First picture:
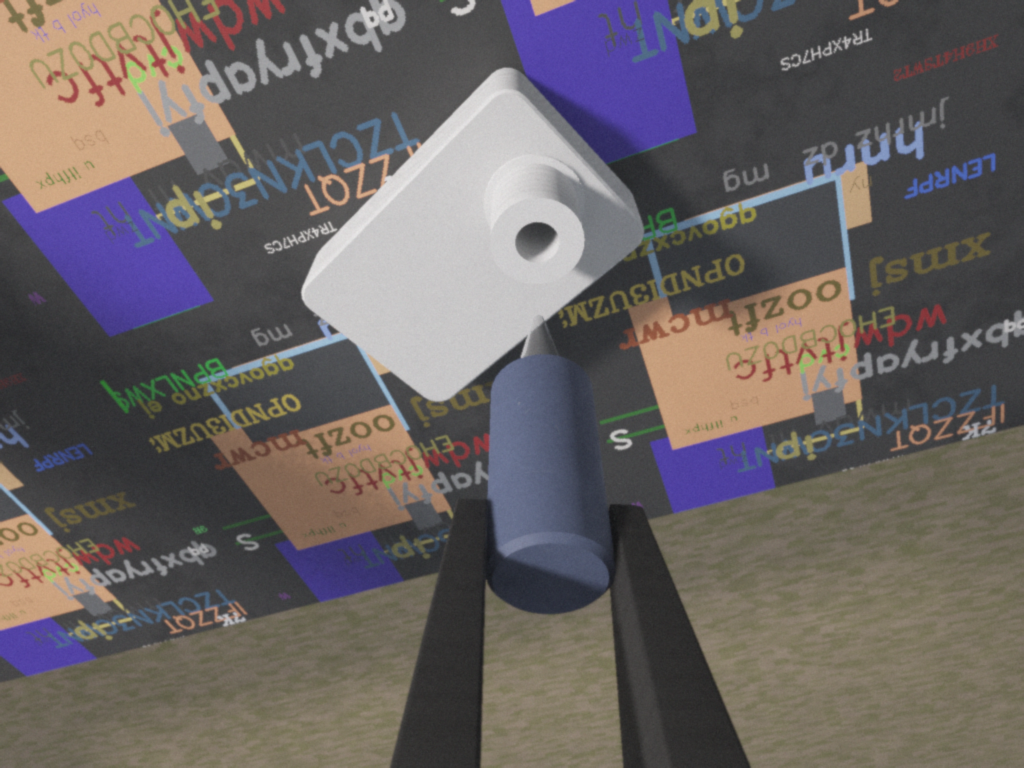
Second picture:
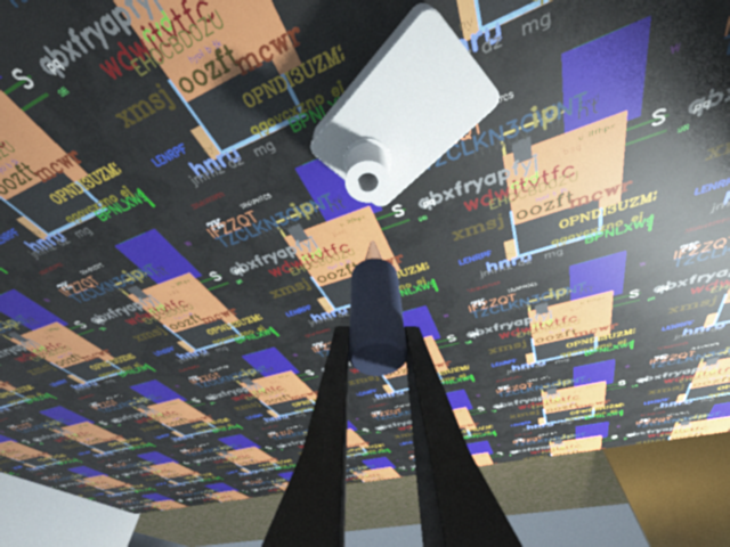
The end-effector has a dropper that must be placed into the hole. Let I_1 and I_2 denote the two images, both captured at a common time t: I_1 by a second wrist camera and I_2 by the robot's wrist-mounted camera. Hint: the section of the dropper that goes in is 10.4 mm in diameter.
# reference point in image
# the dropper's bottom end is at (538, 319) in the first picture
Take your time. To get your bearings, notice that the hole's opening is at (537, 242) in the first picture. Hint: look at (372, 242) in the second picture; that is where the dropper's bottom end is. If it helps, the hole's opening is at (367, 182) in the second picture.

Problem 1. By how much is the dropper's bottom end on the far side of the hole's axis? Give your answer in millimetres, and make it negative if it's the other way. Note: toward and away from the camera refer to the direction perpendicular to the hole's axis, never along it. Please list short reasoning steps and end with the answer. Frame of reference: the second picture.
The second picture: tip at (372, 242), hole at (367, 182)
The first picture: tip at (538, 319), hole at (537, 242)
Let g be the gap along the axis, d the offset away from the second picture's camera, and s the offset to the right in the second picture
s ≈ 1.4 mm
In the second picture it looks 24.7 mm out along the axis: 0.47 g + 0.88 d - 0.01 s = 24.7
In the first picture it looks 14.5 mm out along the axis: 0.43 g - 0.9 d - 0.09 s = 14.5
Solving: g = 43.8 mm, d = 4.7 mm
Answer: 4.7
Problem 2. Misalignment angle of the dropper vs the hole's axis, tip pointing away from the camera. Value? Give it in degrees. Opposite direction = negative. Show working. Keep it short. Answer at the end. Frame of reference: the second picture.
If it were straight, the dropper would be seen about 37° from end-on
It's seen about 34° from end-on
Its back end leans 37 - 34 = 3° closer to the camera, so its tip points farther from the camera
Answer: 3
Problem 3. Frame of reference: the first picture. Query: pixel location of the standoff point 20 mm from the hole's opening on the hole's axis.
(540, 282)
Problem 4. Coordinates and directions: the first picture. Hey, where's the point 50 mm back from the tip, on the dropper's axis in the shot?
(547, 518)
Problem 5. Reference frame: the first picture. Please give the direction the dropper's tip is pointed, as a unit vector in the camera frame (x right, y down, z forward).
[0.00, -0.63, 0.78]
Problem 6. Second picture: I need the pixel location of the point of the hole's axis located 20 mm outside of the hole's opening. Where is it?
(368, 203)
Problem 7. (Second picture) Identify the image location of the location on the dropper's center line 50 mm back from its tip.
(377, 332)
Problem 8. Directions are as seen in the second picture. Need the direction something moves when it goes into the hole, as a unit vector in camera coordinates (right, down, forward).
[0.00, -0.67, 0.74]
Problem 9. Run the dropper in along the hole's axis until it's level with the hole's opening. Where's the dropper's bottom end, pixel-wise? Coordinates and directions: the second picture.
(370, 190)
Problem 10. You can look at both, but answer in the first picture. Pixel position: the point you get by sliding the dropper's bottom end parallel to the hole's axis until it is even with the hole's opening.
(532, 223)
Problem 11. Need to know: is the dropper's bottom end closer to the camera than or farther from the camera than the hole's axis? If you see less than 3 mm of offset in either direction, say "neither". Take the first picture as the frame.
Closer
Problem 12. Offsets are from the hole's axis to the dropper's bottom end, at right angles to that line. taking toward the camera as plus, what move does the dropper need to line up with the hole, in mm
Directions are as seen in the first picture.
-4.9 mm
